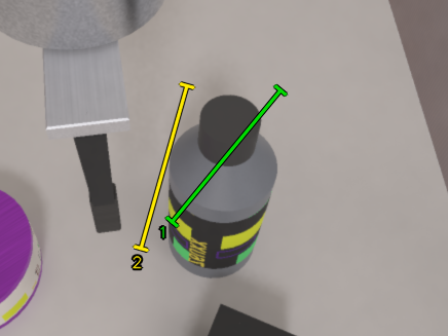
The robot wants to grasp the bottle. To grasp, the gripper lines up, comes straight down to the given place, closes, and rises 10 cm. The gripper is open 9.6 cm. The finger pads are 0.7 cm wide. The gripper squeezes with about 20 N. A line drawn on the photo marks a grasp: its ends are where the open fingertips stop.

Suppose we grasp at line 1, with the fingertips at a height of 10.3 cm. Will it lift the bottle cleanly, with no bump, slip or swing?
Yes.
